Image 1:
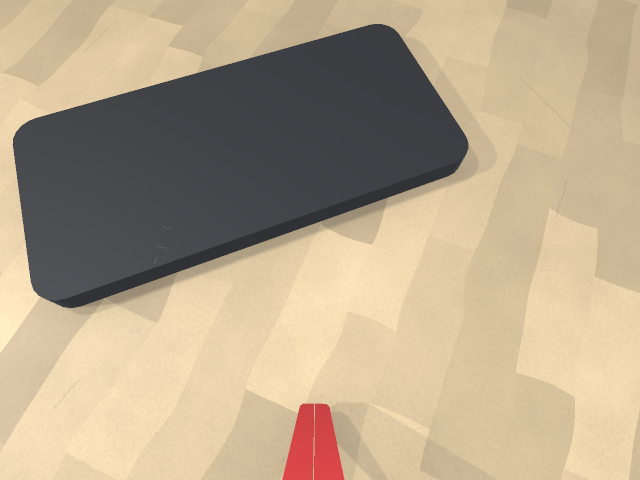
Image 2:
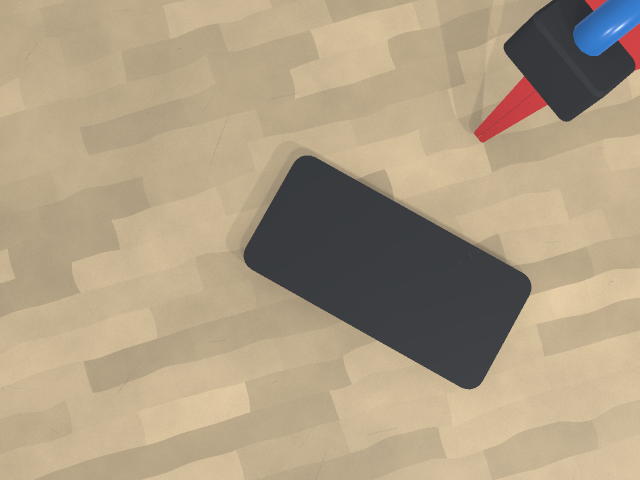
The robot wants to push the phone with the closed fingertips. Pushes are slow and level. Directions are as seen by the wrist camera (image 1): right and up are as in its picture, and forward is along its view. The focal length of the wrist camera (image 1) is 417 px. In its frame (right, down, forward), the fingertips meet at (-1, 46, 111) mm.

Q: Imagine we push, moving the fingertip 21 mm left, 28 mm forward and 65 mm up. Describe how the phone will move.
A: It slides along with almost no turn.
